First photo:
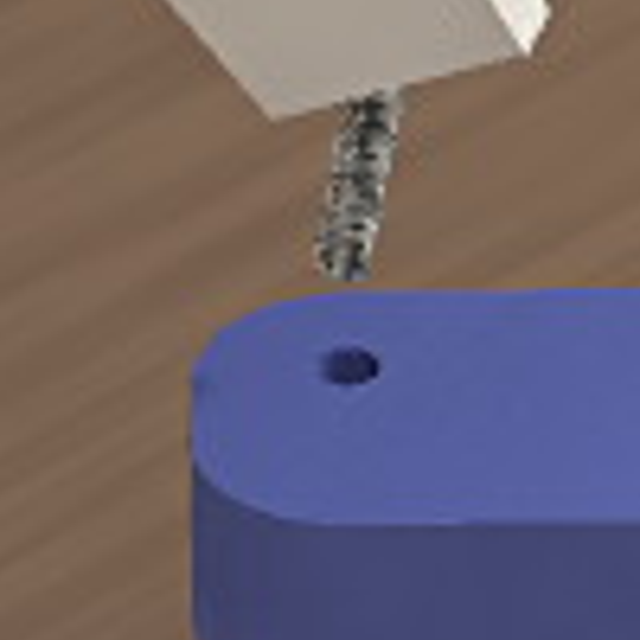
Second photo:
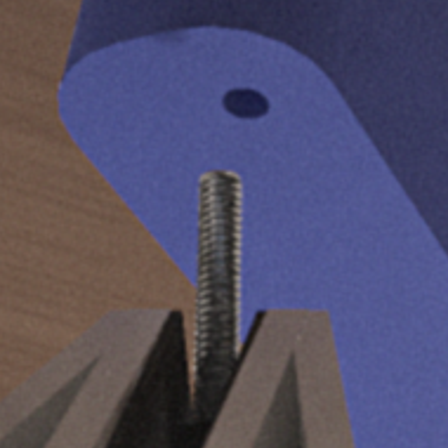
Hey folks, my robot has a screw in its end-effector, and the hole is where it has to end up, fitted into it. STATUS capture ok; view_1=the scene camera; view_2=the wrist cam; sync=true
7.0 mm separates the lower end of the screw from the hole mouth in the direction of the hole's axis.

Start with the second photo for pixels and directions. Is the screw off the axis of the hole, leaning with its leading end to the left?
Yes
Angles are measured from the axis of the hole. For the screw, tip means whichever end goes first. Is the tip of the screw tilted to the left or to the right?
The tip is tilted to the left.
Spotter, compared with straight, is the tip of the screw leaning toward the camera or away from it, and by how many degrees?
Toward the camera, 7°
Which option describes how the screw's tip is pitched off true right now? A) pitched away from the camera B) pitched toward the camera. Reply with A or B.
B
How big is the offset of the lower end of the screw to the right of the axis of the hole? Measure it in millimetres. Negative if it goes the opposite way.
-0.8
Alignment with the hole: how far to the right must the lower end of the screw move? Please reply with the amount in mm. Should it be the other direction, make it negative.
0.8
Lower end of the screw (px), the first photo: [339, 267]
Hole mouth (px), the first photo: [348, 366]
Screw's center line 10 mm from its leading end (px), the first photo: [371, 108]
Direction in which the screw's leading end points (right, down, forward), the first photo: [-0.25, 0.82, 0.52]
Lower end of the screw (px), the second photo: [220, 179]
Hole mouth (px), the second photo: [245, 103]
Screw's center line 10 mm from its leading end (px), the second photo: [217, 308]
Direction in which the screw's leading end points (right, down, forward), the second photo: [-0.10, -0.85, 0.52]
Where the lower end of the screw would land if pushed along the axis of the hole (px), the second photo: [234, 102]
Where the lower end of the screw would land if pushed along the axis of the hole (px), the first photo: [341, 374]
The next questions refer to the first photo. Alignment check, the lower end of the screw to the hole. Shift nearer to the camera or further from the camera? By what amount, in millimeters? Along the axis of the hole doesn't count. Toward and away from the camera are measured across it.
0.7 mm further
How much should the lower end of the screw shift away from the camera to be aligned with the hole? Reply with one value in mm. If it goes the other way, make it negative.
0.7
